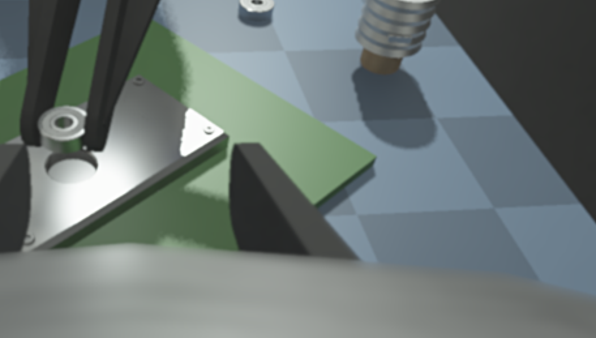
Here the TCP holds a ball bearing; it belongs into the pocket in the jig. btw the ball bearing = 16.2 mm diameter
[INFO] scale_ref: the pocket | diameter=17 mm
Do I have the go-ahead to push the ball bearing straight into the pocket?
No. Swing the ball bearing's top 2° right, pivoting on its leading end. Shift the ball bearing 1.7 mm right and 6.2 mm away from the camera. Then slide it straight in.
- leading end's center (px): (65, 135)
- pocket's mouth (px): (71, 165)
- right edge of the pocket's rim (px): (97, 164)
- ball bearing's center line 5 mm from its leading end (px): (64, 123)
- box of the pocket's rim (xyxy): [46, 148, 97, 182]
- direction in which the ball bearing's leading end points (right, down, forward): [0.02, 0.71, 0.70]
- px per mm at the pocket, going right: 3.0
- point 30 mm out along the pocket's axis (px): (69, 93)
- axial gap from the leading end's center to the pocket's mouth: 18.3 mm
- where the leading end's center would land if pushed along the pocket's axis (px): (67, 178)
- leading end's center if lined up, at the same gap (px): (70, 122)
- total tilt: 2°
